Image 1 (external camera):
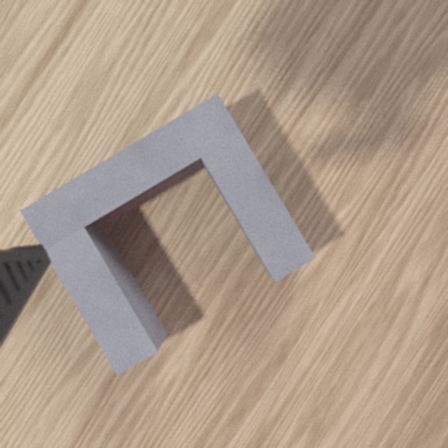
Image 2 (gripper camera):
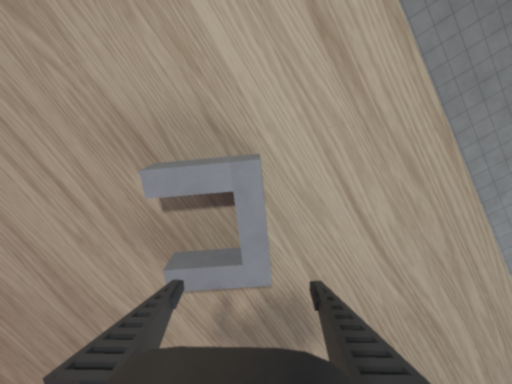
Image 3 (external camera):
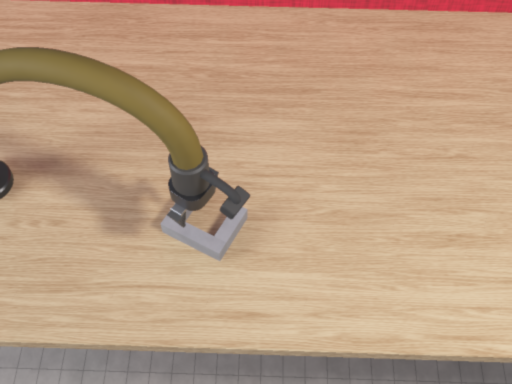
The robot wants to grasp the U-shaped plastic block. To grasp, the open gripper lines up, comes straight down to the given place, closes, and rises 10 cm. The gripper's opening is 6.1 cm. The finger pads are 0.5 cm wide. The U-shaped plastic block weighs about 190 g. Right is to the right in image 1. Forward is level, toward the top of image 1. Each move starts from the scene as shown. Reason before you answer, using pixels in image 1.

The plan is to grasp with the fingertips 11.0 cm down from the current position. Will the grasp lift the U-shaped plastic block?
Open fingertips: [85, 137] and [132, 236]
Their height above the table: 1.9 cm
Way in: clear.
The fingers overlap it by 1.4 cm from their tips.
Width at the pads: 2.4 cm
Once gripped, the pads press on it head-on.
Weight: about 190 g
Center of mass: [162, 218], 3.2 cm horizontally from the middle of where it's gripped
The pads can hold that.
Answer: Yes

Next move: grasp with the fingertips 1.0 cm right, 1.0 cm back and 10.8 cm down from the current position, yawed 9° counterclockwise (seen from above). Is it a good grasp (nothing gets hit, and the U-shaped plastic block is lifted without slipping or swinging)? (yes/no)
Open fingertips: [95, 158] and [157, 250]
Their height above the table: 2.0 cm
Way in: clear.
The fingers overlap it by 1.2 cm from their tips.
Width at the pads: 2.4 cm
Once gripped, the pads press on it head-on.
Weight: about 190 g
Center of mass: [162, 218], 3.1 cm horizontally from the middle of where it's gripped
The pads can hold that.
Answer: yes

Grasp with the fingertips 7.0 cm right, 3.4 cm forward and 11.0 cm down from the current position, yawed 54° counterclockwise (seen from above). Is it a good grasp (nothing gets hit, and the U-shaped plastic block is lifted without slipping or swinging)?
Open fingertips: [181, 114] and [289, 134]
Their height above the table: 1.9 cm
Way in: clear.
The fingers overlap it by 1.3 cm from their tips.
They meet a corner or a slope.
That's too steep for friction to hold.
Answer: No.

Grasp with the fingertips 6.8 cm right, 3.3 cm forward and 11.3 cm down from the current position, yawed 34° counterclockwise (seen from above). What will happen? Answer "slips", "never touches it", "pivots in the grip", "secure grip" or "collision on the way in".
Open fingertips: [185, 101] and [278, 156]
Their height above the table: 1.6 cm
Way in: clear.
The fingers overlap it by 1.6 cm from their tips.
They meet a corner or a slope.
That's too steep for friction to hold.
Answer: slips
